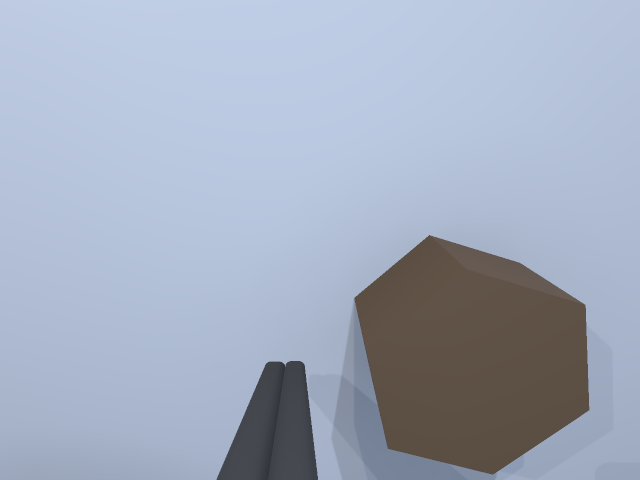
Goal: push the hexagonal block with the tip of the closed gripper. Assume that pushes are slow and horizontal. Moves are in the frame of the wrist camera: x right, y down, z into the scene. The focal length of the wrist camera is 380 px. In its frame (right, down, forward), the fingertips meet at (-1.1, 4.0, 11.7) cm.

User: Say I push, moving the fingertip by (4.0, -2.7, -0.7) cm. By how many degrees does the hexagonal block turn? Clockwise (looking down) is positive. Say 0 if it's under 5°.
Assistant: 36

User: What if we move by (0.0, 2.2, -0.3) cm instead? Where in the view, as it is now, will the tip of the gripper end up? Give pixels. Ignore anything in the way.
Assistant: (284, 448)
